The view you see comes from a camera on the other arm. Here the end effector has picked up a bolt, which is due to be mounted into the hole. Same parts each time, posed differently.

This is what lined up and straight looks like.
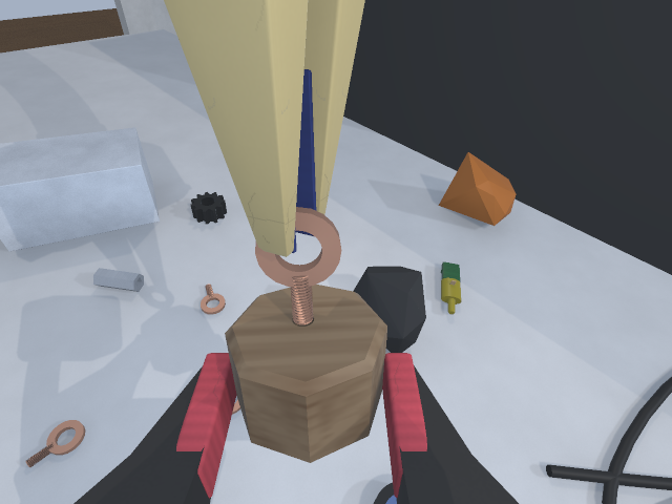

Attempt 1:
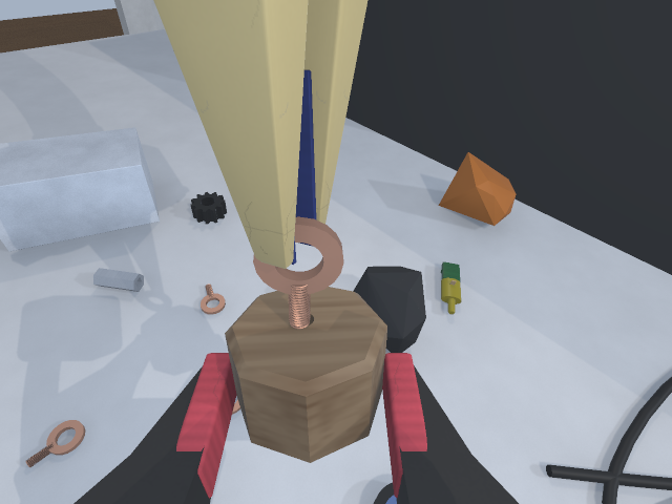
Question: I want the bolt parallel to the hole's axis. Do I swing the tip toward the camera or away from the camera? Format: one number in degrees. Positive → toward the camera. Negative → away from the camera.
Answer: 8.6

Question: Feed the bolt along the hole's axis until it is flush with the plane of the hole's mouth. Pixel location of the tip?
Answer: (299, 323)

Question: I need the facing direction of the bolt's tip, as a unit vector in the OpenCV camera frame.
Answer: [-0.05, 0.80, 0.60]

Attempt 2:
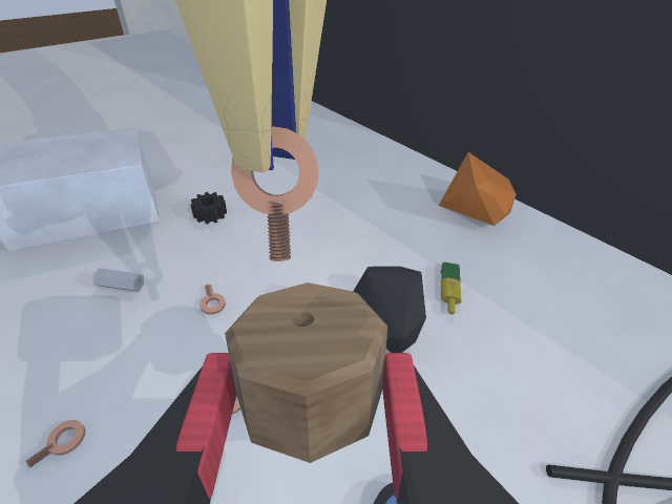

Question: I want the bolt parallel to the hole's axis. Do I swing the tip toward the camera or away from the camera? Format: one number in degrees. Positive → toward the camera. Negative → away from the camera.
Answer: -14.9

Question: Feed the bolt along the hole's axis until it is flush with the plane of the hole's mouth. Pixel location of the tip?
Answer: (285, 313)

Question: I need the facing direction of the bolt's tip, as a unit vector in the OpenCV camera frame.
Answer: [0.01, 0.97, 0.23]
